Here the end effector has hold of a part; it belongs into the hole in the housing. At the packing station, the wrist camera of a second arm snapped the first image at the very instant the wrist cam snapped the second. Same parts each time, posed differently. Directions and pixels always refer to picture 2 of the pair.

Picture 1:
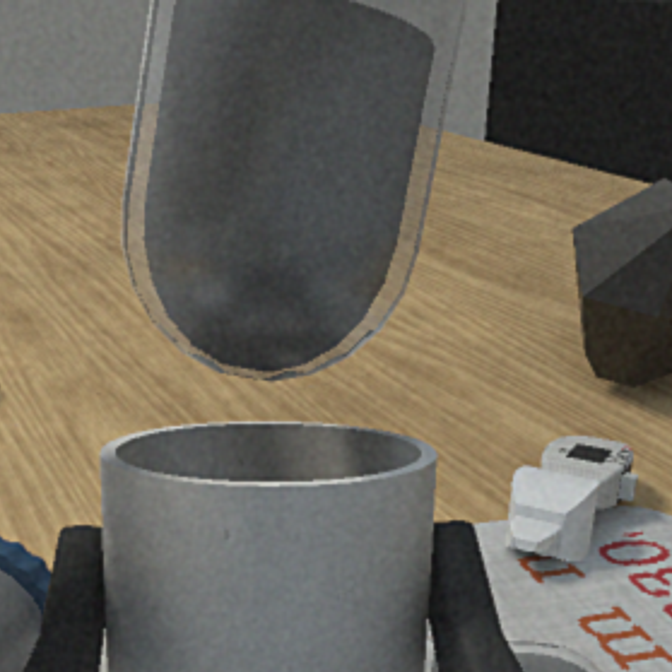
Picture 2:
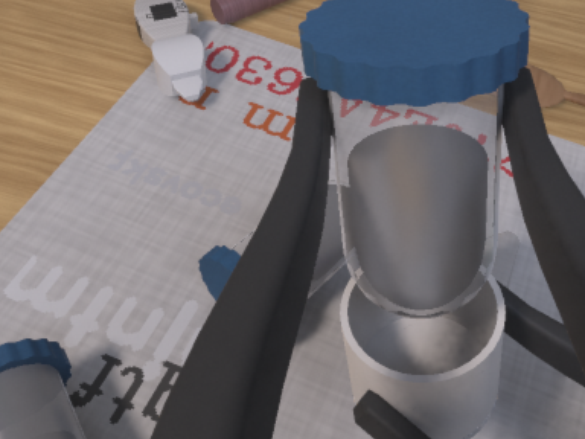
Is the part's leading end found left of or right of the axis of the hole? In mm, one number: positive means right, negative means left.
-0.1
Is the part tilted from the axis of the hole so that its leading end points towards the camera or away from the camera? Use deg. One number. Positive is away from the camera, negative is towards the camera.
-11
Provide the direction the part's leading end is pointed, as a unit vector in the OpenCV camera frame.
[0.05, 0.87, 0.50]

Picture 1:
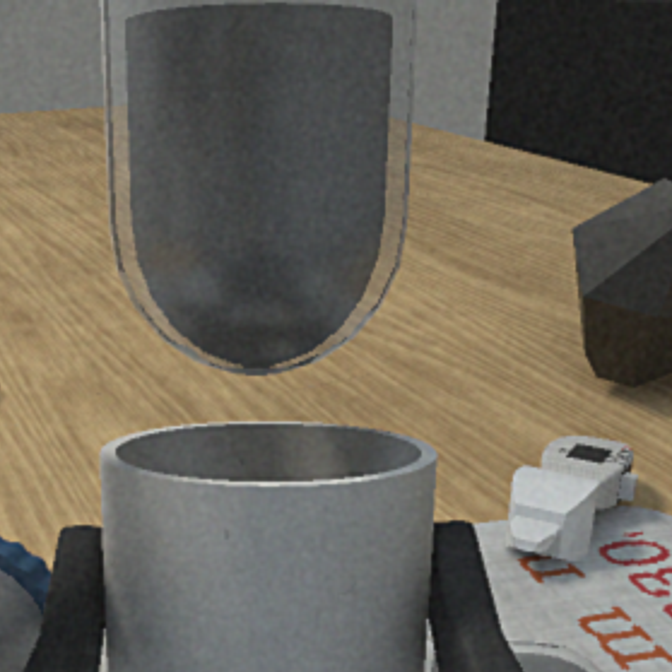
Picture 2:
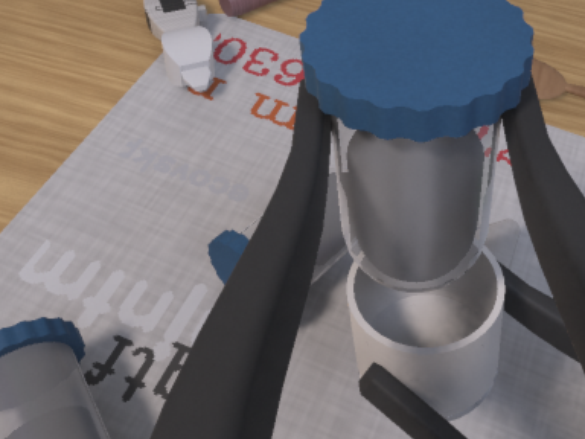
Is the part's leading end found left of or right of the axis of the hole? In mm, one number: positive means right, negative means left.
-2.1
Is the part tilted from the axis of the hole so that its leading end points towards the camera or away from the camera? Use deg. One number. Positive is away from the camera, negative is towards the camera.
1
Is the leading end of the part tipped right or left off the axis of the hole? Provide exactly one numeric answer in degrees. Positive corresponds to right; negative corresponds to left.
-2
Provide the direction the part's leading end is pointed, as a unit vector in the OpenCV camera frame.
[0.02, 0.73, 0.68]
